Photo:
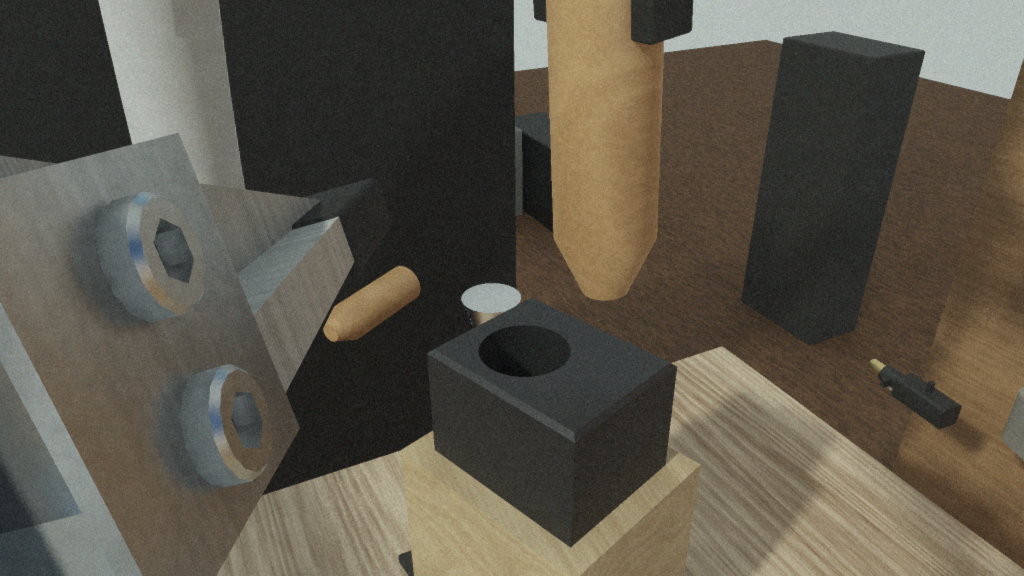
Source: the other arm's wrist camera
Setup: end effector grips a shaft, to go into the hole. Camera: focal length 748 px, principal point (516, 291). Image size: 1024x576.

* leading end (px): (604, 289)
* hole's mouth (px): (524, 349)
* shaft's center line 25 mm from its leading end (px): (604, 209)
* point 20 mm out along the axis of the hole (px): (524, 294)
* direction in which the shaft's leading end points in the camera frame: [0.05, 0.89, 0.46]
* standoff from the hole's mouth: 25.4 mm
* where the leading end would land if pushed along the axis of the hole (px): (600, 361)
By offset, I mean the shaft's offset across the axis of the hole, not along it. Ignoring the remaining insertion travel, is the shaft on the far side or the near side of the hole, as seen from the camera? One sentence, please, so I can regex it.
It is on the near side.
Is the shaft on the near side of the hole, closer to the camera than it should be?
Yes
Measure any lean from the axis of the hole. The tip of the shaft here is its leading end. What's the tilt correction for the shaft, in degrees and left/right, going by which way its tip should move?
3° left
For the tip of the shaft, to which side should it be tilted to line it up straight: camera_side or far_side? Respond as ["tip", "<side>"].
["tip", "far_side"]
